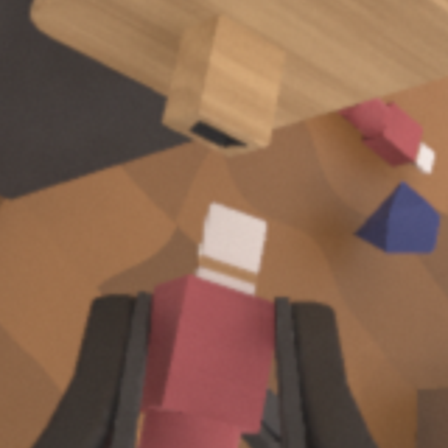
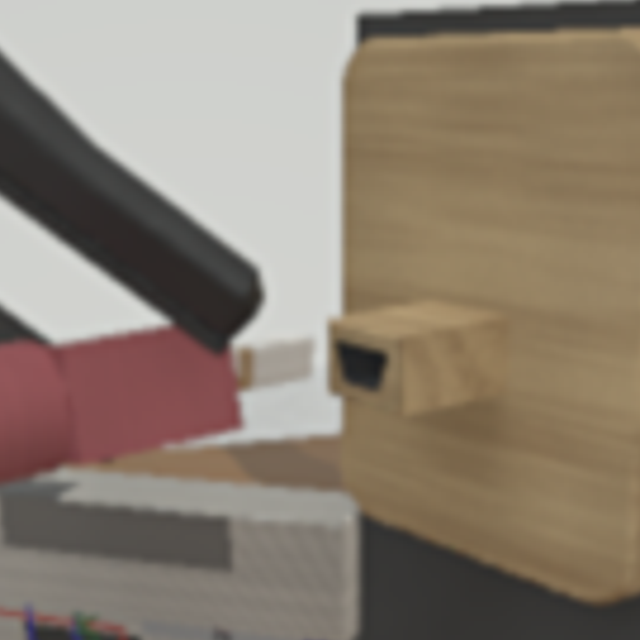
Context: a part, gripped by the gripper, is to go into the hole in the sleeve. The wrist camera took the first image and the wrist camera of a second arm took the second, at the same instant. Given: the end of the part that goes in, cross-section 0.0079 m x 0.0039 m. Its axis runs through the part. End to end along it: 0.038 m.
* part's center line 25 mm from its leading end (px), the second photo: (48, 405)
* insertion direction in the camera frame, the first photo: [0.16, -0.91, 0.37]

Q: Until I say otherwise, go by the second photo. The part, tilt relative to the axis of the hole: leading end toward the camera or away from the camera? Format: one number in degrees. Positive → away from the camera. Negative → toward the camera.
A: -1
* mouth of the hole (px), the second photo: (361, 366)
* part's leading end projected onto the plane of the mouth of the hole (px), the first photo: (247, 140)
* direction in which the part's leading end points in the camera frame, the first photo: [0.17, -0.91, 0.37]

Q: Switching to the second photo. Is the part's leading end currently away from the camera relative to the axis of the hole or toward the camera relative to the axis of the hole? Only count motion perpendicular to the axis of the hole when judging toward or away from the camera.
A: toward

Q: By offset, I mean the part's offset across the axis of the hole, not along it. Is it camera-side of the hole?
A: Yes.
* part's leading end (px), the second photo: (293, 357)
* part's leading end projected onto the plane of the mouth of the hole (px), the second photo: (380, 340)
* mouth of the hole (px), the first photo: (215, 136)
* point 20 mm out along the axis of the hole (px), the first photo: (186, 285)

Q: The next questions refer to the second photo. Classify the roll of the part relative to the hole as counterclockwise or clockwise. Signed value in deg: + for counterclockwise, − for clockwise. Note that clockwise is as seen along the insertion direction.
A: +11

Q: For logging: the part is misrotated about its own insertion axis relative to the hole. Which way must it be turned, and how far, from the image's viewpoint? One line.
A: clockwise 11 degrees
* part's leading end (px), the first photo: (233, 215)

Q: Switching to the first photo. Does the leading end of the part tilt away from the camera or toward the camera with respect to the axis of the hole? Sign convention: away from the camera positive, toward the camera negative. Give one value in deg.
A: 0
